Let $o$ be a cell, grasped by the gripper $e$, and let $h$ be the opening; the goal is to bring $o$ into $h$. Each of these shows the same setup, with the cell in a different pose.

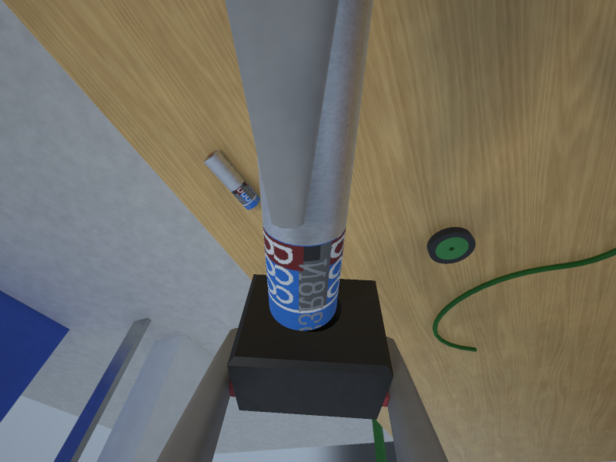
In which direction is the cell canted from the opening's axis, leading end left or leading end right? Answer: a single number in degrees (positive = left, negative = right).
0
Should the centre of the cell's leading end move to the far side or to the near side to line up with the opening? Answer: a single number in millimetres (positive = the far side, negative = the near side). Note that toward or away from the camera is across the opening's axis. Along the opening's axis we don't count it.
+12

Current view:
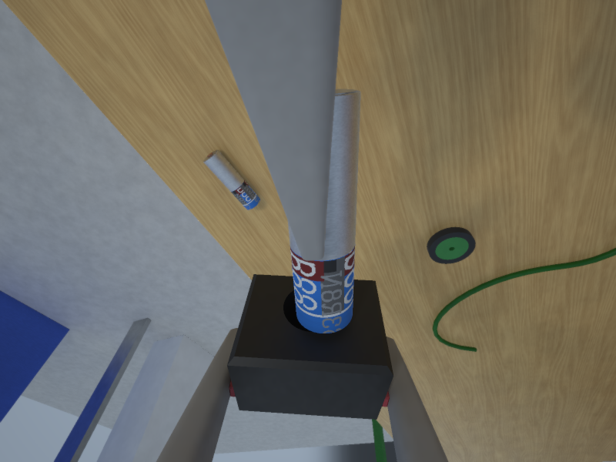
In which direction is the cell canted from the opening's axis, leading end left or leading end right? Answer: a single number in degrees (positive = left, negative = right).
-5
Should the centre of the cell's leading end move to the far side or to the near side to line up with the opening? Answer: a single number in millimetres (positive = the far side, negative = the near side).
+3

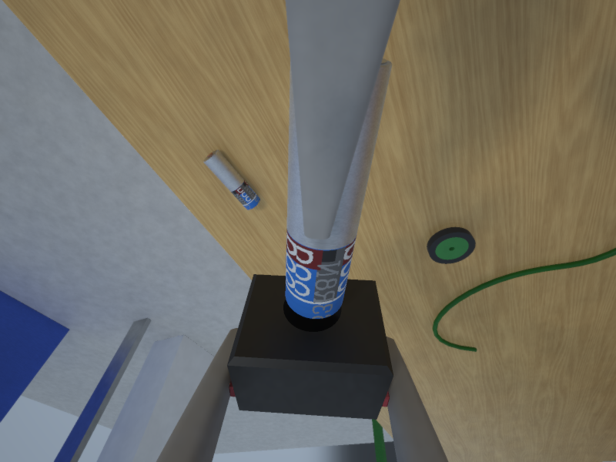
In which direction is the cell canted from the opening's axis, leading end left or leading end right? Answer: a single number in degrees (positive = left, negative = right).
+2
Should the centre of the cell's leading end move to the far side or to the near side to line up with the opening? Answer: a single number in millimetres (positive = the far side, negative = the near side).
+2

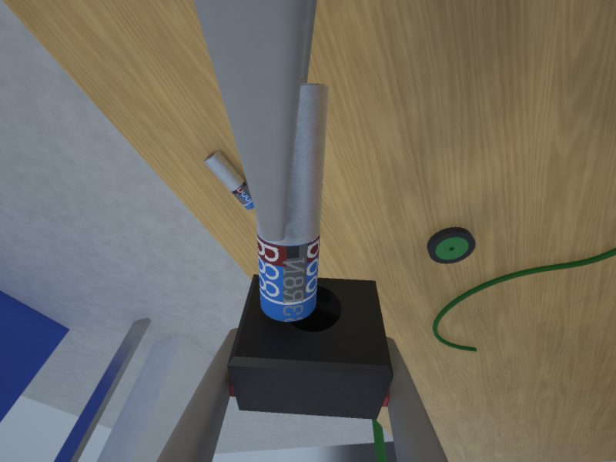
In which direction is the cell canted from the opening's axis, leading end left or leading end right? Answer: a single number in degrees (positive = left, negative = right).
+1
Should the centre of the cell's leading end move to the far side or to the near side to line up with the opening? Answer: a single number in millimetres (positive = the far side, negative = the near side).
0

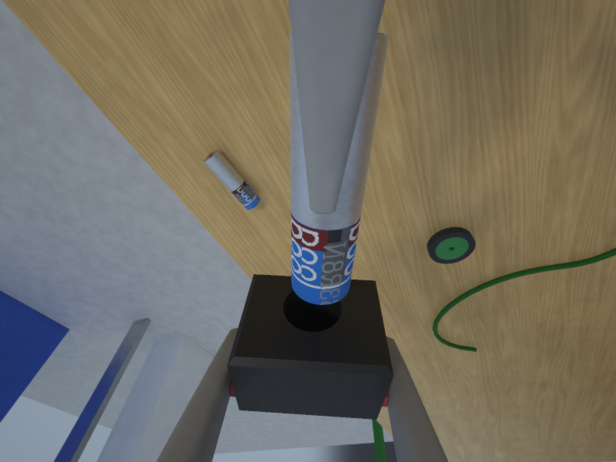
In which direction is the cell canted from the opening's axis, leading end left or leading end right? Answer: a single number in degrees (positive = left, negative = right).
0
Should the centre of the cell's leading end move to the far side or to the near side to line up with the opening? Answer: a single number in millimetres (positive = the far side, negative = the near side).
0

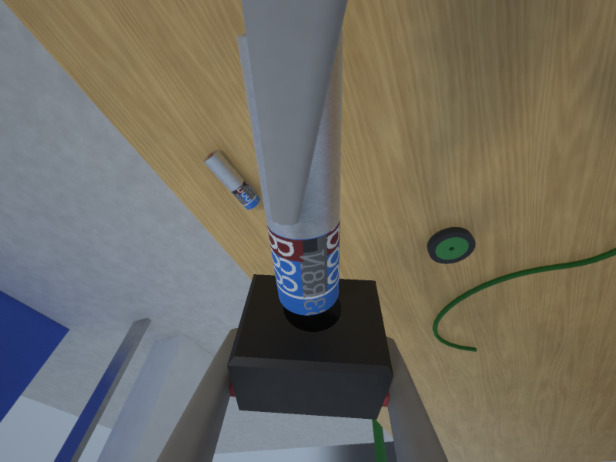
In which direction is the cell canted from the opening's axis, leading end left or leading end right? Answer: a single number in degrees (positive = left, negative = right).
-4
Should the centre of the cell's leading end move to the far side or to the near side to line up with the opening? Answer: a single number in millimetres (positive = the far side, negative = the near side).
+4

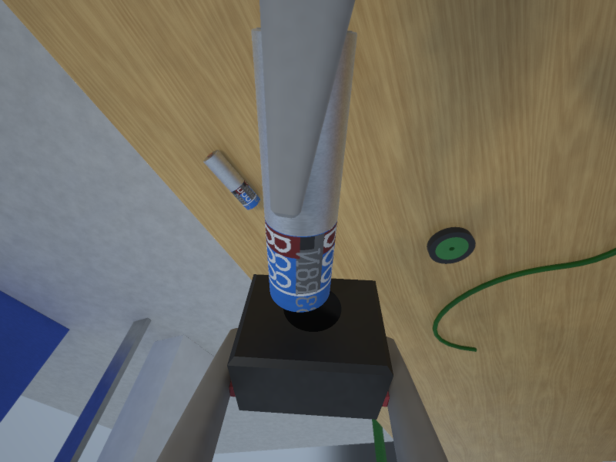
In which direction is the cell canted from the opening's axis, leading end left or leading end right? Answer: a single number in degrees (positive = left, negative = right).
0
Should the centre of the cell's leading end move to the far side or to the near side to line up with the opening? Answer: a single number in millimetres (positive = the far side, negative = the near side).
+3

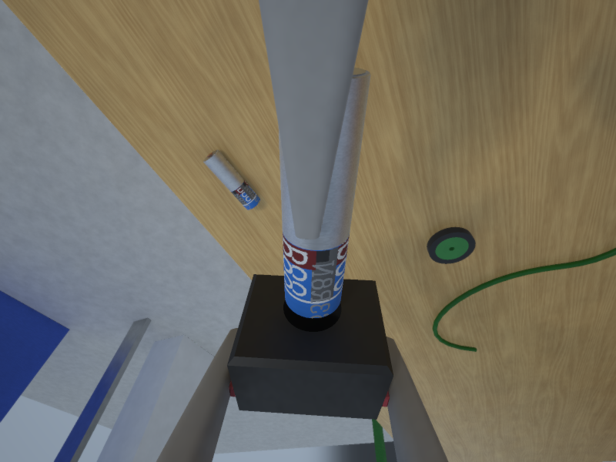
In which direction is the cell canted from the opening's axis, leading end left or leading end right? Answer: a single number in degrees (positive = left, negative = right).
0
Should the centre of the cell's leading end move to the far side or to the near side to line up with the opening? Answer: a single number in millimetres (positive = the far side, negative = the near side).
0
